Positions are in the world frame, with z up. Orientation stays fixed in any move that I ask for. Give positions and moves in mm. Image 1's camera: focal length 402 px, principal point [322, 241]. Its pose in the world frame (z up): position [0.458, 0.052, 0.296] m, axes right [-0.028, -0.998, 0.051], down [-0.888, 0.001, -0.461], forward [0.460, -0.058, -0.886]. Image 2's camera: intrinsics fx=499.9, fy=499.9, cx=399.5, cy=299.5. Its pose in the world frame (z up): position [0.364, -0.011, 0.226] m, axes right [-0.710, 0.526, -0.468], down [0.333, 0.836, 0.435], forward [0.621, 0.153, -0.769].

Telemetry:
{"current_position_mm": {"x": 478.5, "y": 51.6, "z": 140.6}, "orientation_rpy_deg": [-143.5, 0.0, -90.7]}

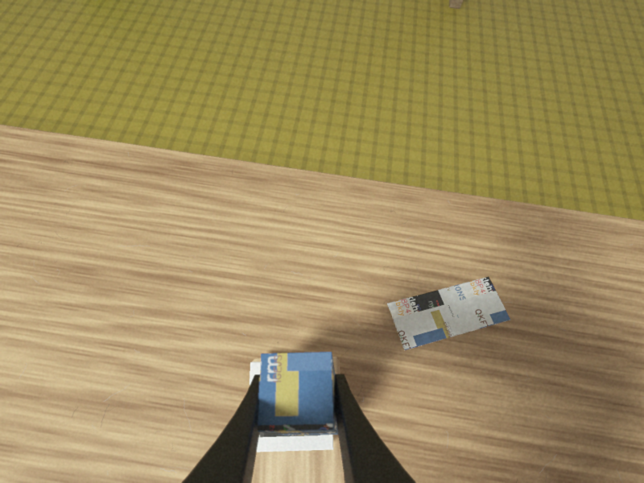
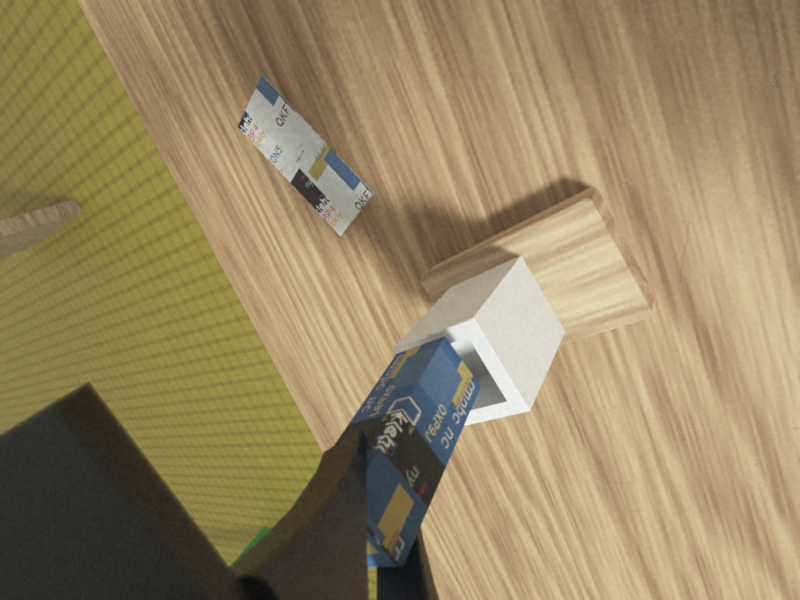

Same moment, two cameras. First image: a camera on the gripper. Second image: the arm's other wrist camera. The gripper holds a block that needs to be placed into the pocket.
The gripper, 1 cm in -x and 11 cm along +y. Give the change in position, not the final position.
{"x": -10.0, "y": 110.0, "z": 0.0}

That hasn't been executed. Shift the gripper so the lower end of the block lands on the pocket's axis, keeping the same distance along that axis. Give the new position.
{"x": 481.4, "y": 62.2, "z": 140.6}
